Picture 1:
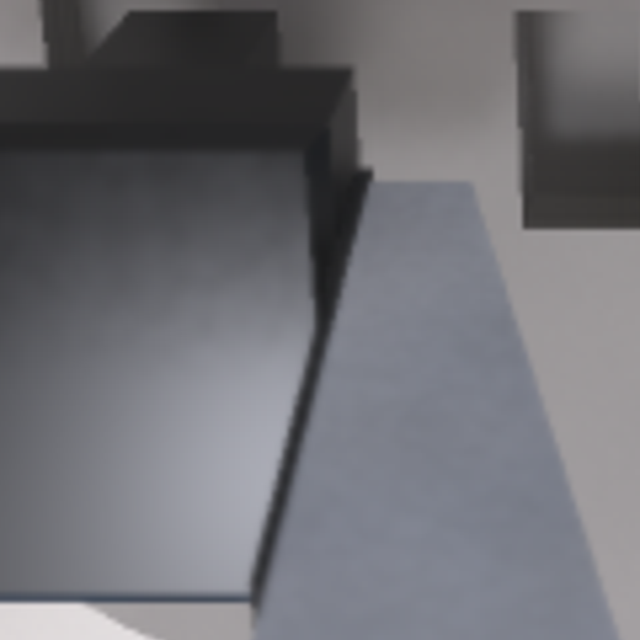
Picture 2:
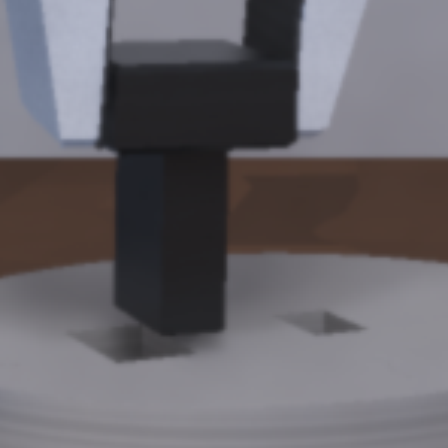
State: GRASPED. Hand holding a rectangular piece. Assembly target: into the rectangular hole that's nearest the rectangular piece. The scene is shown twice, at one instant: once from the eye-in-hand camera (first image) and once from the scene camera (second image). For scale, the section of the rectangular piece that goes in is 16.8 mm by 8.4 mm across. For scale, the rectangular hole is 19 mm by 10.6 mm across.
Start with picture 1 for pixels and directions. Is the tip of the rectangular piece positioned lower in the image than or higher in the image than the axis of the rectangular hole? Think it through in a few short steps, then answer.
Tip at (215, 151), rectangular hole at (142, 125)
Gap along the axis ≈ 2.6 mm
Pushed straight in, it lands at (225, 139)
Its miss has a component of 13.4 px down in the image
Scale that way ≈ 16.35 px/mm
Offset = 13.4 / 16.35 = 0.8 mm
Answer: Lower
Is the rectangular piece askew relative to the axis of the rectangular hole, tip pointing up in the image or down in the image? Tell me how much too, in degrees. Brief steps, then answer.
Tip at (215, 151)
30 mm back along its center line: (96, 351)
If it were straight, that would be at (74, 335)
The difference has a component of 16.5 px down in the image
At about 20.38 px/mm, that's 16.5 / 20.38 = 0.8 mm
Its back end leans asin(0.8 / 30) = 2° that way, so its tip points up in the image
Answer: 2° up
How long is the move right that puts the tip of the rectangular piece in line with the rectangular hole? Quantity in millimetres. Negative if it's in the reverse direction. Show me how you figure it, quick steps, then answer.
Tip at (215, 151), rectangular hole at (142, 125)
Gap along the axis ≈ 2.6 mm
Pushed straight in, it lands at (225, 139)
Its miss has a component of 81.5 px right
Scale that way ≈ 16.72 px/mm
Offset = 81.5 / 16.72 = 4.9 mm
Answer: -4.9
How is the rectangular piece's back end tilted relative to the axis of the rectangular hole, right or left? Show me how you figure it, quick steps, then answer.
Tip at (215, 151)
30 mm back along its center line: (96, 351)
If it were straight, that would be at (74, 335)
The difference has a component of 20.6 px right
At about 21.56 px/mm, that's 20.6 / 21.56 = 1.0 mm
Its back end leans asin(1.0 / 30) = 2° that way, so its tip points left
Answer: Right
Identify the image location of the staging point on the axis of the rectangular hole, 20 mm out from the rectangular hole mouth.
(46, 230)
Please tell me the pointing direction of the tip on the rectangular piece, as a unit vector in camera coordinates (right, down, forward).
[0.00, -0.39, 0.92]
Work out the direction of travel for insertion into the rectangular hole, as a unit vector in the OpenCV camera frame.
[0.03, -0.37, 0.93]
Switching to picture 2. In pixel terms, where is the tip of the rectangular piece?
(168, 319)
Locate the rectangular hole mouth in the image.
(129, 343)
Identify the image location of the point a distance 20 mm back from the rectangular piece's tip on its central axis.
(171, 161)
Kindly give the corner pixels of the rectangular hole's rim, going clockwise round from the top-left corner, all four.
(63, 332), (141, 324), (198, 354), (116, 363)
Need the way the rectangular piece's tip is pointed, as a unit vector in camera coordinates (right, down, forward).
[-0.02, 0.99, 0.12]
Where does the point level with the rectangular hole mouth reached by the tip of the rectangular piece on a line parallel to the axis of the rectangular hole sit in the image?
(168, 340)
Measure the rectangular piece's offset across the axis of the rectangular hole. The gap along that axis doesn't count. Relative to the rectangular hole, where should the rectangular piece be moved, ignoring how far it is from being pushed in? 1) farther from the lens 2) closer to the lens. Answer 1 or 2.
2
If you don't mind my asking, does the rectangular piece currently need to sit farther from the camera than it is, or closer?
closer
